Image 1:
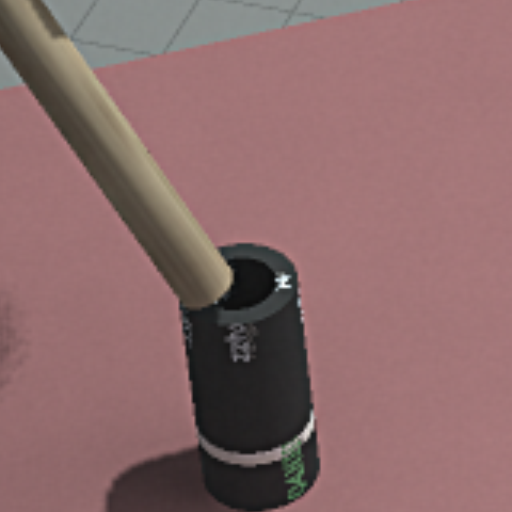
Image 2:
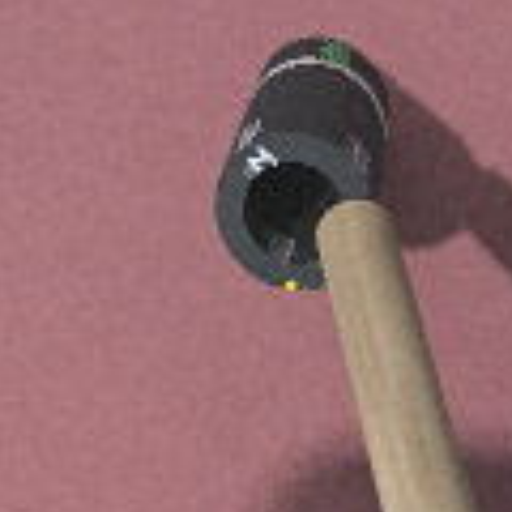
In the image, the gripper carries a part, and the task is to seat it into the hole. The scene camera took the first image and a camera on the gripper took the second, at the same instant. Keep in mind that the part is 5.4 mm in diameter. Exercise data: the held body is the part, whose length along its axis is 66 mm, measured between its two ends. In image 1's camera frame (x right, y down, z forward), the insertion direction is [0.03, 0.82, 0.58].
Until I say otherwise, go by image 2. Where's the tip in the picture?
(355, 233)
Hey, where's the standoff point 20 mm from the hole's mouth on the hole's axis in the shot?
(262, 337)
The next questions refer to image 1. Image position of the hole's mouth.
(237, 283)
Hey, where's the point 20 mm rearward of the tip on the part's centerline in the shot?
(103, 140)
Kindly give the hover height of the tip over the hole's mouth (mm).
3.3 mm
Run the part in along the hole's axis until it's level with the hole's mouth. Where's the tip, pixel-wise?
(209, 312)
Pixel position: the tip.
(206, 286)
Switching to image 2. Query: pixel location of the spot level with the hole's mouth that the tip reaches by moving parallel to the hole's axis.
(358, 216)
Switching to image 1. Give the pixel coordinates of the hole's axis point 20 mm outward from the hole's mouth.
(216, 119)
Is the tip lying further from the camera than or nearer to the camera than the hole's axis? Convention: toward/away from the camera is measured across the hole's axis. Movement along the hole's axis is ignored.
Nearer
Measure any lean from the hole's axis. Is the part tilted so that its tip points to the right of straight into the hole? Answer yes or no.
yes
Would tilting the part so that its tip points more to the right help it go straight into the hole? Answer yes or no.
no
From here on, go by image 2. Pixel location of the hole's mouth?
(294, 214)
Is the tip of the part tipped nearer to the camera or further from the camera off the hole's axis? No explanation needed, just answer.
Nearer
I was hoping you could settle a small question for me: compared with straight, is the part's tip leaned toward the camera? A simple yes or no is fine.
Yes
